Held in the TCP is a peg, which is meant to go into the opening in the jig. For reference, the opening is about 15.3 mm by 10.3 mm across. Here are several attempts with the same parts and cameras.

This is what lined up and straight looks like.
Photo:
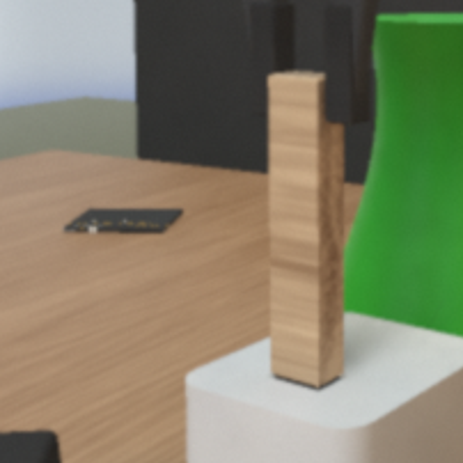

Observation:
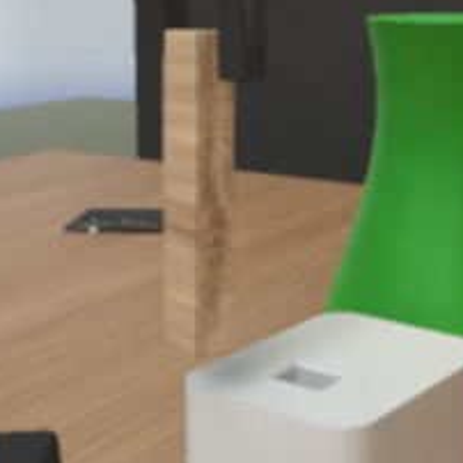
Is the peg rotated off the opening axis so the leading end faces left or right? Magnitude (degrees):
1 degree left

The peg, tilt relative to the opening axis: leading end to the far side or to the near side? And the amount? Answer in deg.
2 degrees to the near side

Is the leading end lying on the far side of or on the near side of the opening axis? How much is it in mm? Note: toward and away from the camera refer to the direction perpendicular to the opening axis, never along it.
6.2 mm to the near side
